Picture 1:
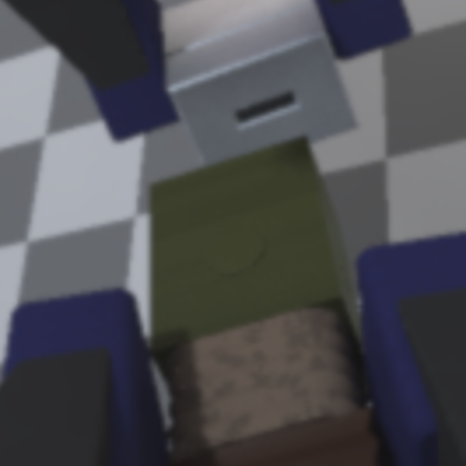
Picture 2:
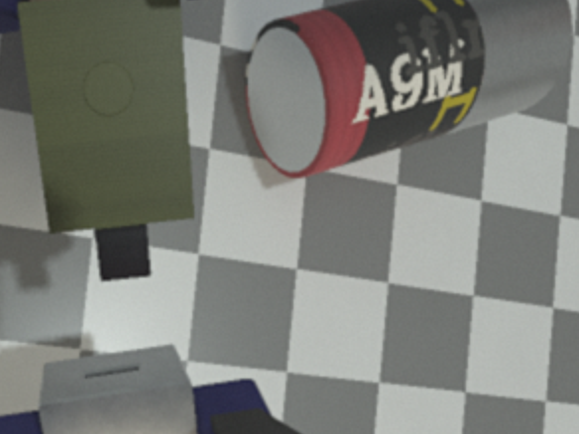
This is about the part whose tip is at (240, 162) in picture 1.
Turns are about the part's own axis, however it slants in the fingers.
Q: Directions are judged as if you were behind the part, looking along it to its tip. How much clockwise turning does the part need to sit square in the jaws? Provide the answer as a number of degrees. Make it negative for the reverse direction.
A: 12

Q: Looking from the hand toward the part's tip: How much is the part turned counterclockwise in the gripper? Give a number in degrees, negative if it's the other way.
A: 12
